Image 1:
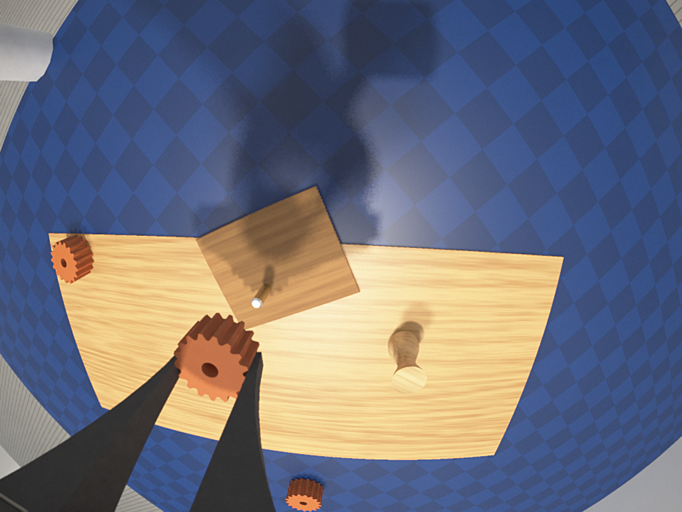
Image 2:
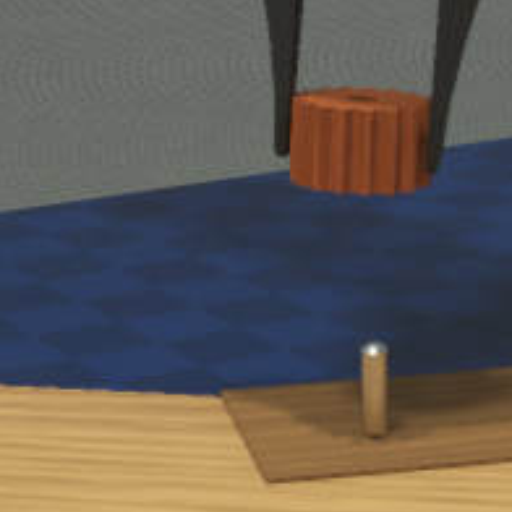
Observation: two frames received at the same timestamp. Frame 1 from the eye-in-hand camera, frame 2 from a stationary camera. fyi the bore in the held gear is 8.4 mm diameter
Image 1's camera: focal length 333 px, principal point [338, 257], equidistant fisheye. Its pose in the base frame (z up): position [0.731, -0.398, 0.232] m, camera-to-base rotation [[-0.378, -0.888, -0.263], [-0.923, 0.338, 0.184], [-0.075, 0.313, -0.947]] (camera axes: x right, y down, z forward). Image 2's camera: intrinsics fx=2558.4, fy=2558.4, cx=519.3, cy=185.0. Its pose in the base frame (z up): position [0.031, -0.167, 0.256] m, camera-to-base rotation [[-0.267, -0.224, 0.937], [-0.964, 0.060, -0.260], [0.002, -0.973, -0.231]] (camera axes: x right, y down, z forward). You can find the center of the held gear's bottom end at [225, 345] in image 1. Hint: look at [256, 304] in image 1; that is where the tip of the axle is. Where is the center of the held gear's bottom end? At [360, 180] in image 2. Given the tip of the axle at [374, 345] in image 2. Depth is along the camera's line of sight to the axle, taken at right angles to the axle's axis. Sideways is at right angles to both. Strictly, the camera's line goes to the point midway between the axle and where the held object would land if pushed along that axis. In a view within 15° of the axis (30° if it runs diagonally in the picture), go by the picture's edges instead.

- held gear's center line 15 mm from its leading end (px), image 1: [214, 362]
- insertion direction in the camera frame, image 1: [0.07, -0.31, 0.95]
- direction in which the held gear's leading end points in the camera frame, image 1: [0.03, -0.28, 0.96]
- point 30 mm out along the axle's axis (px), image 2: [372, 236]
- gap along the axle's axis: 45.5 mm
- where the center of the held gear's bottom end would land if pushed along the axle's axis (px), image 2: [362, 346]
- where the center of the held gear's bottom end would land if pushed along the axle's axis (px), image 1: [251, 306]
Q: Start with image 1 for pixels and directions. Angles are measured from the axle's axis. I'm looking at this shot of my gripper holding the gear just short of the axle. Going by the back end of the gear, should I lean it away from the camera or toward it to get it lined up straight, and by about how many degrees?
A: Away from the camera, 3°
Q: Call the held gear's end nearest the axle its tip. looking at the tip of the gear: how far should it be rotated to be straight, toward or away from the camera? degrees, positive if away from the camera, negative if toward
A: -3°
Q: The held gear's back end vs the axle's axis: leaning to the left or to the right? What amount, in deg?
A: 1° right
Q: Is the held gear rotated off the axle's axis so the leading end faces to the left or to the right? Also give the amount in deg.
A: 1° left
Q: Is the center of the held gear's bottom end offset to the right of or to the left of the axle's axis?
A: left
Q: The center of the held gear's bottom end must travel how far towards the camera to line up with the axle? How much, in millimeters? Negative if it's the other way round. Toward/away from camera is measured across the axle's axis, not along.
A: 3.0
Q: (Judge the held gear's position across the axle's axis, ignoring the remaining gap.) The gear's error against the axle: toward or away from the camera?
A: Away
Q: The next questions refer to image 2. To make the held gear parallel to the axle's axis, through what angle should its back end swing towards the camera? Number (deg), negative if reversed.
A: 2
